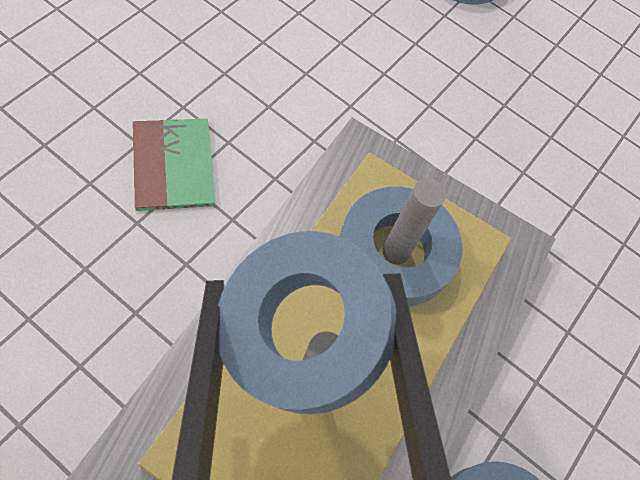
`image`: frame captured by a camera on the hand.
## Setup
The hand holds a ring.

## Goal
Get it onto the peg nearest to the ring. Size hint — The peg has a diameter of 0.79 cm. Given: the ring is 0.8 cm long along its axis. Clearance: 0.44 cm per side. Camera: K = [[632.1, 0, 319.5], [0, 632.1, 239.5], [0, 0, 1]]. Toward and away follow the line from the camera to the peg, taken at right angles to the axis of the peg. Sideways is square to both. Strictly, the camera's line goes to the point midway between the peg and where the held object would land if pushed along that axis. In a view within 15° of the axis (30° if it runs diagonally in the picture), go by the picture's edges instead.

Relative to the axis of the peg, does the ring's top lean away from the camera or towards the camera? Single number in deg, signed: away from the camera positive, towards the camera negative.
-13

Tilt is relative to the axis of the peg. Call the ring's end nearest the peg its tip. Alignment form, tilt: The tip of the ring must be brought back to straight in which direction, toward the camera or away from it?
The tip must be brought back 13° toward the camera.

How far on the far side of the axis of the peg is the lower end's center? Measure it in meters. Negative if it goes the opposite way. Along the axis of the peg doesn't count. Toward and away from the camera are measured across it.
0.0008

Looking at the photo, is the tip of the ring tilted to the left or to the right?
To the right.

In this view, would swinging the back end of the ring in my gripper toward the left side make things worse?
Yes

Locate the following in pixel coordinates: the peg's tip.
(327, 349)

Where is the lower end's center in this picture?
(312, 325)

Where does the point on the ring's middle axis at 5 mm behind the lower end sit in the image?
(305, 319)

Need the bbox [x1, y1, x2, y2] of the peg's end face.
[308, 331, 345, 368]

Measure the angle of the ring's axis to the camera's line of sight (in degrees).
21

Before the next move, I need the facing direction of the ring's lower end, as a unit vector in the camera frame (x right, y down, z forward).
[0.25, 0.36, 0.90]

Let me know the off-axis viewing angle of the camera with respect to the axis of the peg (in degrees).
18

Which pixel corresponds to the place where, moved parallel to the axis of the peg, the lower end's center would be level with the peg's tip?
(307, 337)

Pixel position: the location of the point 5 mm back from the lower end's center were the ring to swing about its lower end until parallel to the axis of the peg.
(315, 317)
